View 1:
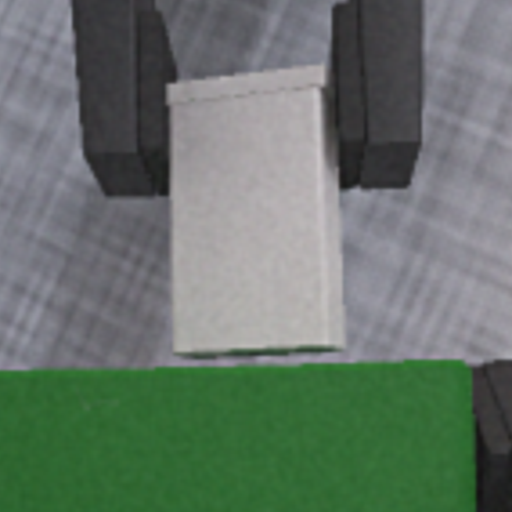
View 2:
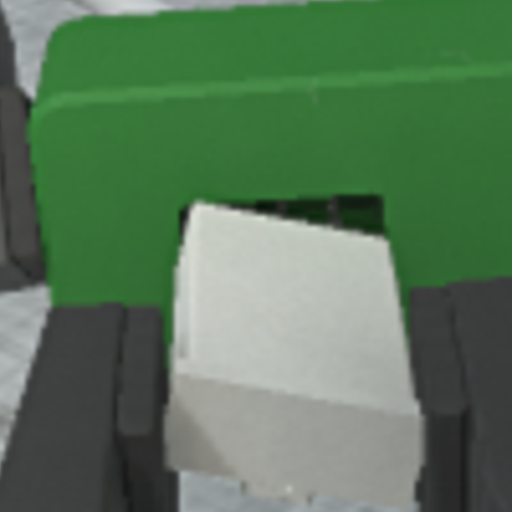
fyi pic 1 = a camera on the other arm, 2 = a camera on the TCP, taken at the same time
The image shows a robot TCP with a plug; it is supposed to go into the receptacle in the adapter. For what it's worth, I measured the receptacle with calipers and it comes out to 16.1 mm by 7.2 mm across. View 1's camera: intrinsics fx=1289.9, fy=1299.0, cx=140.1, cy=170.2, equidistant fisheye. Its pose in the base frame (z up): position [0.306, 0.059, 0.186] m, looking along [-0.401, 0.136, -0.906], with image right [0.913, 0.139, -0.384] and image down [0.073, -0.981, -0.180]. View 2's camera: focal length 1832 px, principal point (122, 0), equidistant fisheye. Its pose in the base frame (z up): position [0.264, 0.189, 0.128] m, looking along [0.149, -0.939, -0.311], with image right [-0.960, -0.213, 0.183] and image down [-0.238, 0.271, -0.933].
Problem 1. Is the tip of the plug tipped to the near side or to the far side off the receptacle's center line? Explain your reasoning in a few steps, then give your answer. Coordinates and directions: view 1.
Tip at (259, 354)
20 mm back along its center line: (253, 149)
If it were straight, that would be at (254, 152)
The difference has a component of 2.8 px to the near side
At about 2.83 px/mm, that's 2.8 / 2.83 = 1.0 mm
Its back end leans asin(1.0 / 20) = 3° that way, so its tip points to the far side
Final answer: far side

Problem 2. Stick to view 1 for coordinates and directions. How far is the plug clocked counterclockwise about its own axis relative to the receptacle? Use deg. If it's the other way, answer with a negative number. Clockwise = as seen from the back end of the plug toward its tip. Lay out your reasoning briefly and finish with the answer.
Across its tip, its midline runs from (183, 357) to (337, 349)
Matched to the receptacle, that would run from (178, 356) to (340, 351)
So it's rolled about 16° clockwise
Final answer: -16

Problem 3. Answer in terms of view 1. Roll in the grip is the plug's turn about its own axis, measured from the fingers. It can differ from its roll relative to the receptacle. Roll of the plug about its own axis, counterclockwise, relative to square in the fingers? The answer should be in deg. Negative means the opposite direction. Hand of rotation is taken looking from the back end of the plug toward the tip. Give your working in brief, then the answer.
Across its tip, its midline runs from (183, 357) to (337, 349)
Square in the fingers, that would run from (178, 356) to (340, 351)
So it's rolled about 16° clockwise
Final answer: -16
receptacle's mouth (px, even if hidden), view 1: (258, 380)
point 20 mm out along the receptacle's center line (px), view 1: (253, 177)
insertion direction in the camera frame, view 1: [0.00, 0.96, -0.26]
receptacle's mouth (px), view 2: (283, 239)
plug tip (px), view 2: (282, 257)
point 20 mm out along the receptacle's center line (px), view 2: (292, 379)
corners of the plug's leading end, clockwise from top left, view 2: (193, 200), (390, 238), (369, 313), (175, 276)
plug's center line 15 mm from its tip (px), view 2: (288, 354)
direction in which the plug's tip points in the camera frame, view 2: [0.05, -0.32, 0.95]
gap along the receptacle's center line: 2.6 mm
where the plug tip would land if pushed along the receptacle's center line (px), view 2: (281, 241)
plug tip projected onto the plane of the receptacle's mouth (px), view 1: (259, 381)

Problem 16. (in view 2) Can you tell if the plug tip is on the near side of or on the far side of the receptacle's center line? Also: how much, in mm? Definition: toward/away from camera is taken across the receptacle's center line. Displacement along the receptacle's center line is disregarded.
0.2 mm to the far side
